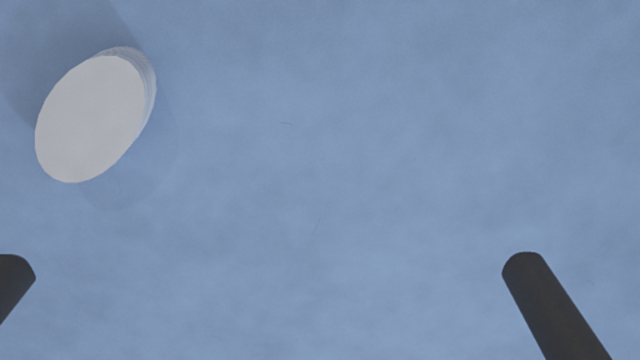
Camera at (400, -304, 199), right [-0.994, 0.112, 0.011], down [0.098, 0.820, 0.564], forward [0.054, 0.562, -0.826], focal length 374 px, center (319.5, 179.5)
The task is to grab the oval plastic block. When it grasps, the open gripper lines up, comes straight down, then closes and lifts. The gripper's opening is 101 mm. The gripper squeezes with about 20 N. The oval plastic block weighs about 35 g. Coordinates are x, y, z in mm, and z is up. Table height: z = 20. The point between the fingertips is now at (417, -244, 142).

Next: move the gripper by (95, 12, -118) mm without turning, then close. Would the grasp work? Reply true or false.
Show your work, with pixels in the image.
Open fingertips: (14, 123) and (213, 123)
Their height above the table: 4 mm
Way in: clear.
The fingers overlap it by 11 mm from their tips.
Width at the pads: 49 mm
Once gripped, the pads press on it about 25° from head-on.
Weight: about 35 g
Center of mass: (95, 119), 5 mm horizontally from the middle of where it's gripped
The pads can hold that.
Answer: true

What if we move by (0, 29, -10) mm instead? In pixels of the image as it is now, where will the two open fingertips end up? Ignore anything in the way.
(114, 308) and (469, 306)

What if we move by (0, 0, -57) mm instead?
(139, 139) and (432, 139)

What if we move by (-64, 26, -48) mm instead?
(332, 199) and (616, 198)

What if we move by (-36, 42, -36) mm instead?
(258, 262) and (543, 261)

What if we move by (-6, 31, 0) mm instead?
(121, 344) and (503, 341)
